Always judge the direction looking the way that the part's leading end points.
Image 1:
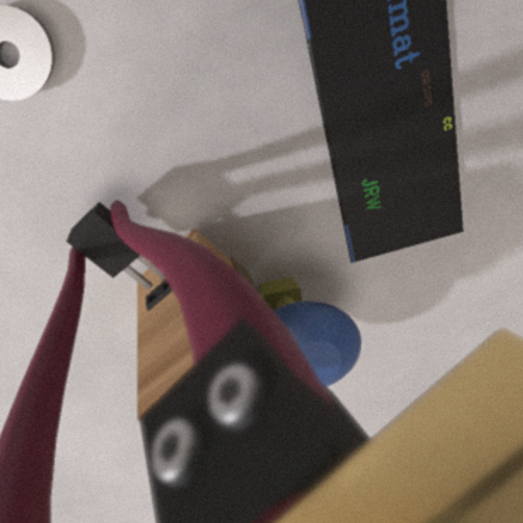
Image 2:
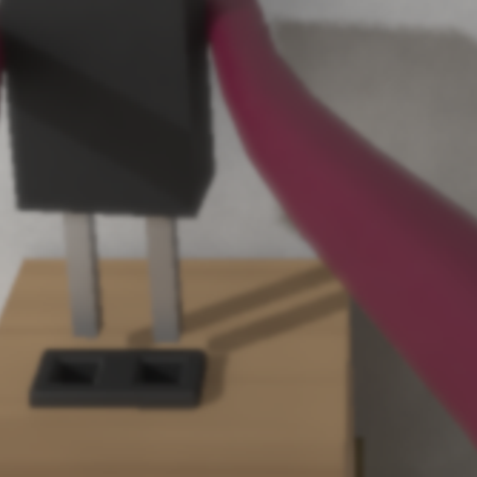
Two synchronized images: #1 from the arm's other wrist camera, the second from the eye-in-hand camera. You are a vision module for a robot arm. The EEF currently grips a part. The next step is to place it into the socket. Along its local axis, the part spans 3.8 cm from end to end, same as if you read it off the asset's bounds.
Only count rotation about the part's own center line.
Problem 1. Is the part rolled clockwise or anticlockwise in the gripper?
Clockwise

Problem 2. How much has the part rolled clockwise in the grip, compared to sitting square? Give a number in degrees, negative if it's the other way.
16
